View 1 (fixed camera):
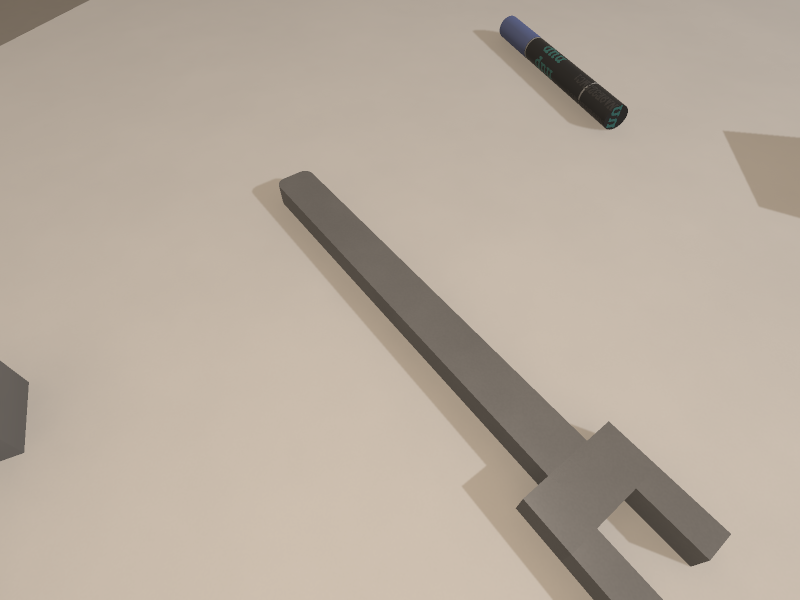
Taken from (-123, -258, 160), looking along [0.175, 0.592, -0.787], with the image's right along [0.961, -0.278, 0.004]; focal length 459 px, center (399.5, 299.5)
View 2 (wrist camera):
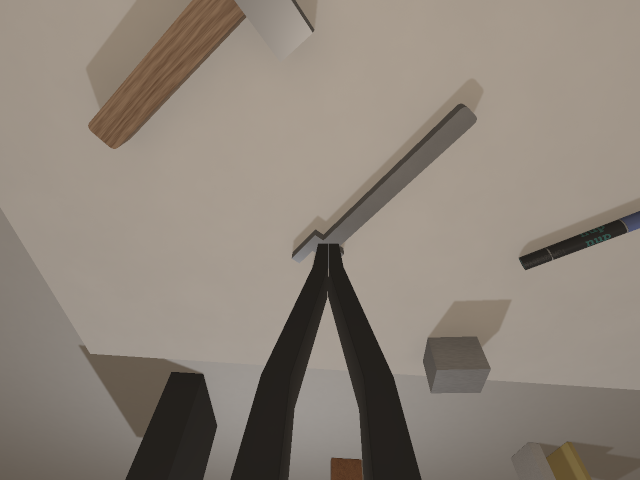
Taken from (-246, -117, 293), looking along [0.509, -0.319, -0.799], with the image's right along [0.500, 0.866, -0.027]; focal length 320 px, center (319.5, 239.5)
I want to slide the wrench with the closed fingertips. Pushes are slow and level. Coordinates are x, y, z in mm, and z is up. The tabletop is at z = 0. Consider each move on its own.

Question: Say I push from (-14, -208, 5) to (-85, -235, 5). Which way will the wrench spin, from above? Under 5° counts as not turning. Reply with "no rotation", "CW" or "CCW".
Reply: CW

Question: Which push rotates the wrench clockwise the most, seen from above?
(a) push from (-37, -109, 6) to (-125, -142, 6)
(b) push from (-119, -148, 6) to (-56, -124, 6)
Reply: (b)

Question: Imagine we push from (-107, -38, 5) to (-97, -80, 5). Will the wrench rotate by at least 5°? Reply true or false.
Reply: false

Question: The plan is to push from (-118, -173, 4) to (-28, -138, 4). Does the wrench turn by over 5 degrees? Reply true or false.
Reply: true
